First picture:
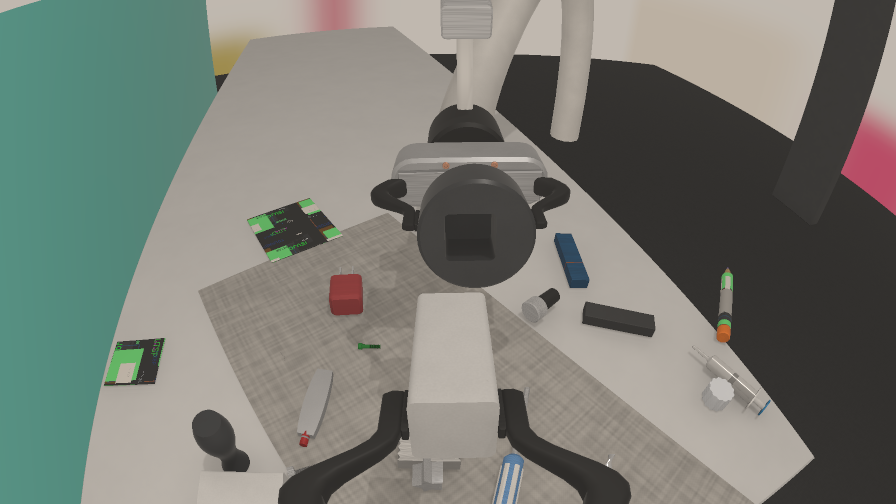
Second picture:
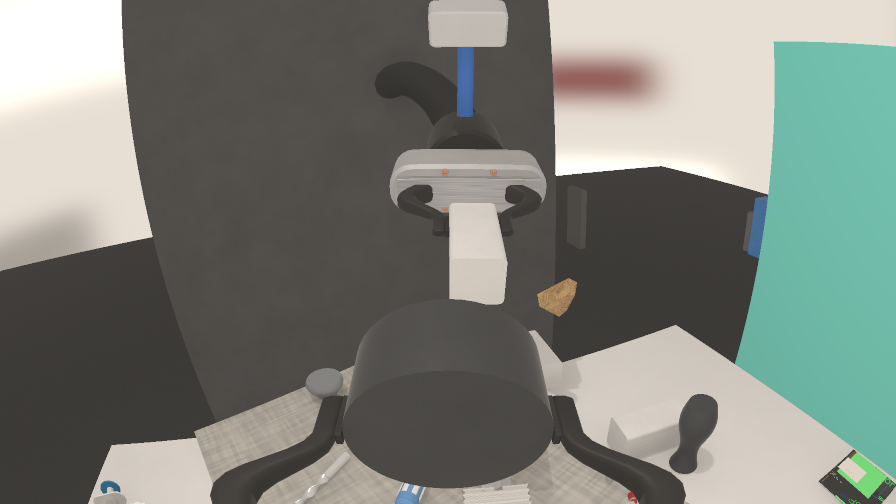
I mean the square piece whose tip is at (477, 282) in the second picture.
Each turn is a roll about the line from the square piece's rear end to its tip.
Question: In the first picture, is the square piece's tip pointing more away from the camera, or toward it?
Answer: Away
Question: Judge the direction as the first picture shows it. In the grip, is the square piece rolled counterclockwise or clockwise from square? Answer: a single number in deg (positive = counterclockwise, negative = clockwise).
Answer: 0
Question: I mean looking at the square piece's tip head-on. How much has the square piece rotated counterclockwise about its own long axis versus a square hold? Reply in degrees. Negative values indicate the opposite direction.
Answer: 0
